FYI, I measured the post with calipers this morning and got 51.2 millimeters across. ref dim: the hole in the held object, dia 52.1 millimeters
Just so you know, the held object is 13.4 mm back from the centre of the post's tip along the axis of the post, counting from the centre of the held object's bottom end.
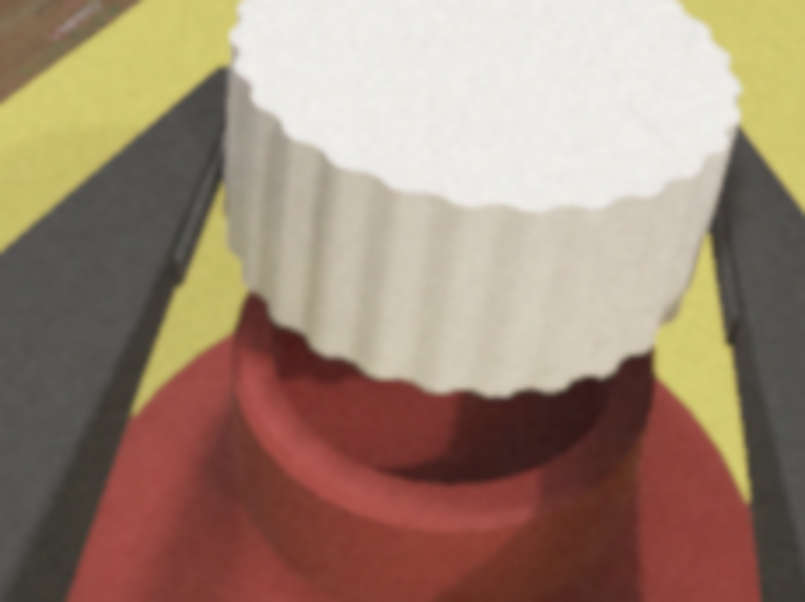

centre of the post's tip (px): (447, 331)
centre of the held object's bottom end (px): (462, 212)
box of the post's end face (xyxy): [240, 193, 649, 515]
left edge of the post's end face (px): (245, 310)
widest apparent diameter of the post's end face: 410 px
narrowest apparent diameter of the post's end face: 320 px
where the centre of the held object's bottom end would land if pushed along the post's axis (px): (453, 292)
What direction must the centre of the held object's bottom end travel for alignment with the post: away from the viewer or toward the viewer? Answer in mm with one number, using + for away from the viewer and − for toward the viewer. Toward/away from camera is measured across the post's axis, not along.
-6.4
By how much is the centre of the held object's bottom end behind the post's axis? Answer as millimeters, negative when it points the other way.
+6.4
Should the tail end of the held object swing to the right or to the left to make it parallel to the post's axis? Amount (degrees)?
left, 2.5 degrees
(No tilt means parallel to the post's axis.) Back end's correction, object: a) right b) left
b
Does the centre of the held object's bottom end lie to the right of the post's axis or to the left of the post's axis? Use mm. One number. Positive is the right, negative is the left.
+0.2
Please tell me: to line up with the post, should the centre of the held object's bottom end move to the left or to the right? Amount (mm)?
left, 0.2 mm
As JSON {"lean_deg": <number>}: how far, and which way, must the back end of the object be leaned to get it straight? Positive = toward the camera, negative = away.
{"lean_deg": 3.8}
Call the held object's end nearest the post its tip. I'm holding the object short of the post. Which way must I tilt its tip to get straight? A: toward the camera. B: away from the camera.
B
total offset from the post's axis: 6.4 mm
